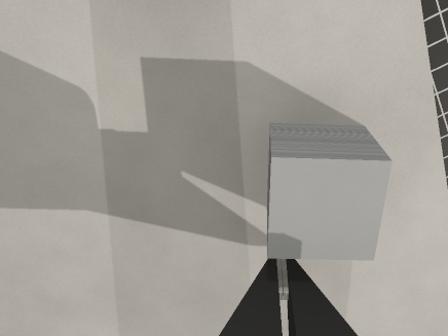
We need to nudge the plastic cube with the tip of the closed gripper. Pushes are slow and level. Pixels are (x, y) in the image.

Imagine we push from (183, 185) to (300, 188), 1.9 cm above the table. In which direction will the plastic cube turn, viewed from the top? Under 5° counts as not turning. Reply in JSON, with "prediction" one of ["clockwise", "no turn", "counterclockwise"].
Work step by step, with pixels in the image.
In the image, it goes mostly right.
The center of mass is at (319, 188).
The push's line passes through the center of mass.
Pushing right, through the center of mass, slides it with almost no turn.
Answer: {"prediction": "no turn"}
